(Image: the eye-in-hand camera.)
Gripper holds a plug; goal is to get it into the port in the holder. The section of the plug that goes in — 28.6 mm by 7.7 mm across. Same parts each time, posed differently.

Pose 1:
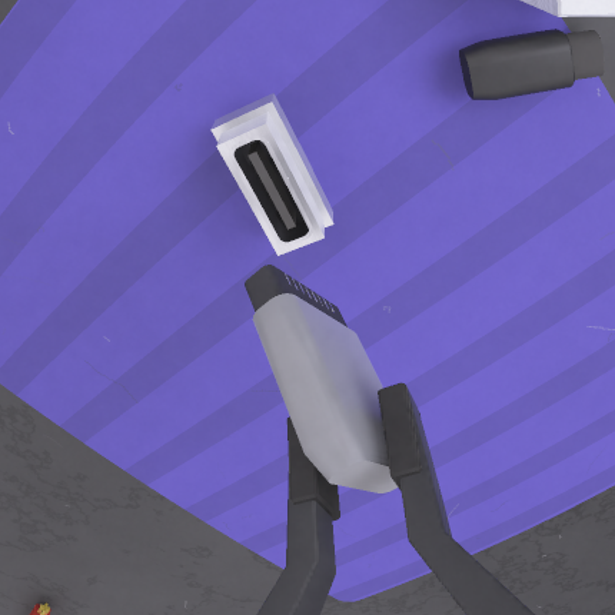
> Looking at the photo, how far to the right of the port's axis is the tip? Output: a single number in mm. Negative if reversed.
7.2
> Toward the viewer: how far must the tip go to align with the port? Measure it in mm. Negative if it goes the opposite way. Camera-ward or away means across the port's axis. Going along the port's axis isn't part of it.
11.5
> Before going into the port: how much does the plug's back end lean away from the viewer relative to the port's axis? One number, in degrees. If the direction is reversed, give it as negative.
14.3

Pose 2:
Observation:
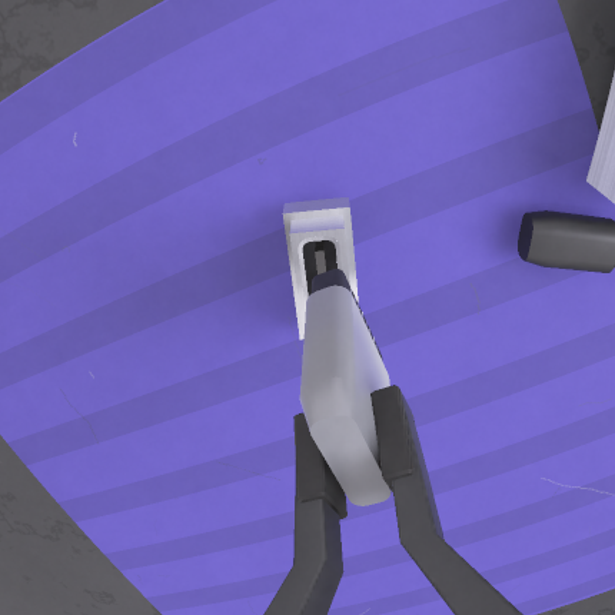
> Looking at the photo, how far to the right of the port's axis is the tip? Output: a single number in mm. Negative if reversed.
5.8
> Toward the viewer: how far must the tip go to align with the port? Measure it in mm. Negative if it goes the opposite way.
-0.5
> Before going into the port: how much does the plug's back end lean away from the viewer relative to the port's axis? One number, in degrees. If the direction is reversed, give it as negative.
4.2

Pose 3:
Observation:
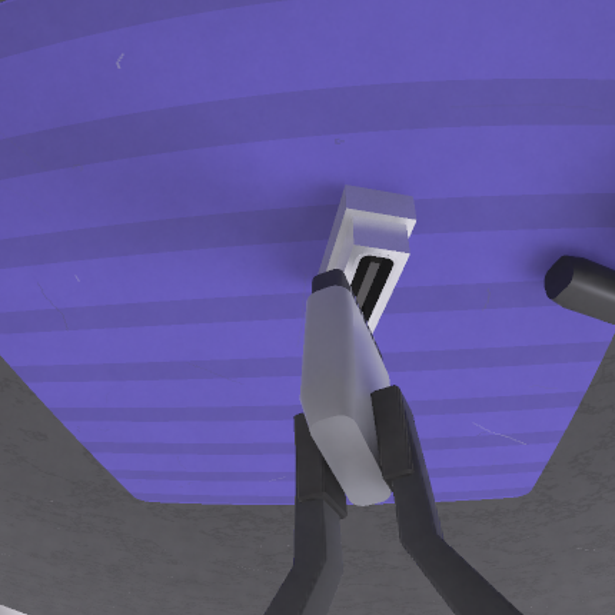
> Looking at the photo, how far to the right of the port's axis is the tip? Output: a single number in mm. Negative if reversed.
-3.8
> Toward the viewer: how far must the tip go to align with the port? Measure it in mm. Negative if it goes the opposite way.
-4.5
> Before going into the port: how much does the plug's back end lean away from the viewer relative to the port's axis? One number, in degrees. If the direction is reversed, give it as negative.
-19.6

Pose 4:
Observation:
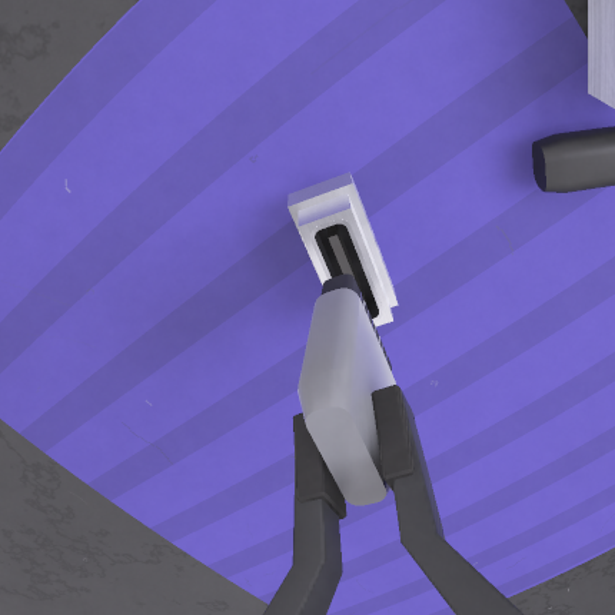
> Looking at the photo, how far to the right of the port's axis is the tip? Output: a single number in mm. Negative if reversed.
0.8
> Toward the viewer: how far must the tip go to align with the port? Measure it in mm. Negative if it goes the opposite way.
6.0
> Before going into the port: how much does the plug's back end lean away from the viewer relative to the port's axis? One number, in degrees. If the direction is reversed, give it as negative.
-4.3

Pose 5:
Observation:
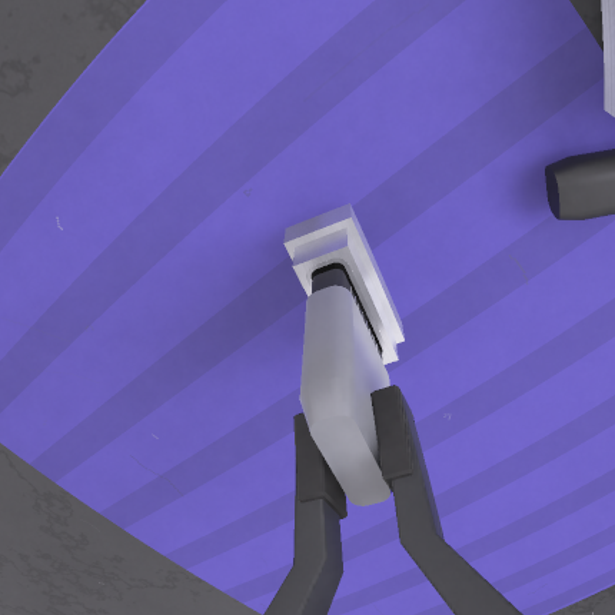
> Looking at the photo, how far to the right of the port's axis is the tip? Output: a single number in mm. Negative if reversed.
0.0
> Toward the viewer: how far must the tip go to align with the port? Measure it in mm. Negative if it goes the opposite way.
0.0
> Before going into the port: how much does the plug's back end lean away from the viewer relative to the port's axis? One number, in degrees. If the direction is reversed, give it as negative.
0.0

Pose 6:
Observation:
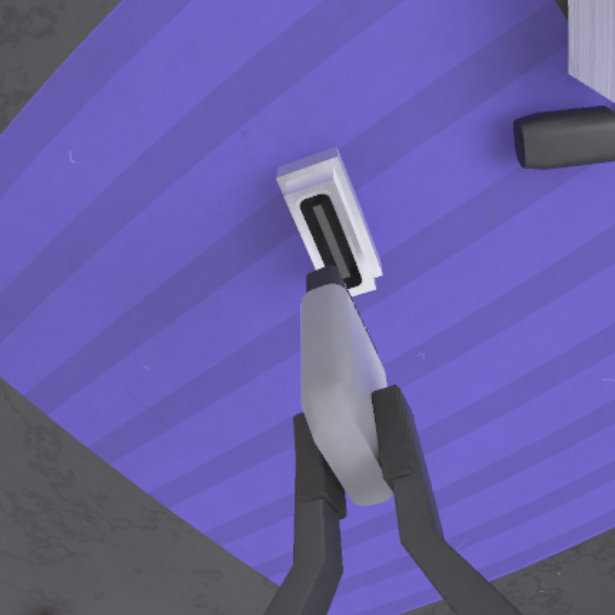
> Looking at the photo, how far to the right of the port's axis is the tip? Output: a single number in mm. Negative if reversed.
2.3
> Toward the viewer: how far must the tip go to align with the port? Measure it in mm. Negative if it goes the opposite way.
5.7
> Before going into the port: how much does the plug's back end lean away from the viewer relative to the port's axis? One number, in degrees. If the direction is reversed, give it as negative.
1.9
